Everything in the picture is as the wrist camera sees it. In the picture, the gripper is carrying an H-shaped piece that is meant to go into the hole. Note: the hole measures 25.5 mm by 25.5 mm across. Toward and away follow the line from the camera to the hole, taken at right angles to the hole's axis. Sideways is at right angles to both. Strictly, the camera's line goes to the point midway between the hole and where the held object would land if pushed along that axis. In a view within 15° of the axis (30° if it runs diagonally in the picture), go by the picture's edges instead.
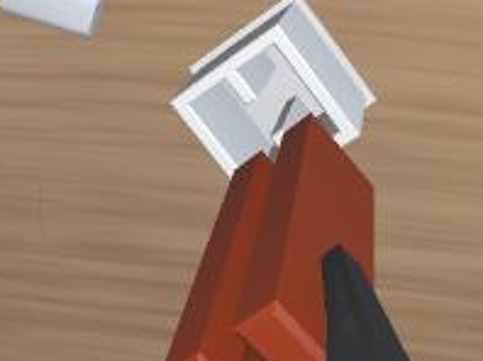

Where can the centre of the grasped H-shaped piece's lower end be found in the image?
(304, 176)
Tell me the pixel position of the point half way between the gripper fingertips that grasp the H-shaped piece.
(277, 301)
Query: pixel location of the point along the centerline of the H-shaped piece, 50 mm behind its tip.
(285, 285)
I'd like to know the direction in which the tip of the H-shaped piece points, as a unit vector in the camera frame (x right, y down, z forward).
[0.10, -0.51, 0.85]
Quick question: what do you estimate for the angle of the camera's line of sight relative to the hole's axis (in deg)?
20 degrees
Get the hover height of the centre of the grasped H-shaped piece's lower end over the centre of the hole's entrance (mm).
9 mm
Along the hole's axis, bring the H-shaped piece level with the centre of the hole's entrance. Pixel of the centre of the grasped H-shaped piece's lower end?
(308, 163)
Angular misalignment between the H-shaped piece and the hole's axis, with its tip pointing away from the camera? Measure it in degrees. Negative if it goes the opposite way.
-1
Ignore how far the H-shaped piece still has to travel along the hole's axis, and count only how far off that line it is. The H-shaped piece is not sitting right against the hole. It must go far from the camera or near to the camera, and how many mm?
Near to the camera, by 6 mm.
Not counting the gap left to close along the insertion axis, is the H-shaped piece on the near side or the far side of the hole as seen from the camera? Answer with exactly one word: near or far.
far
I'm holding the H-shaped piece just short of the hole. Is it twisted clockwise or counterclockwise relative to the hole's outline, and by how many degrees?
Counterclockwise, 3 degrees.
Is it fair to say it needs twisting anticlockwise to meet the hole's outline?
No
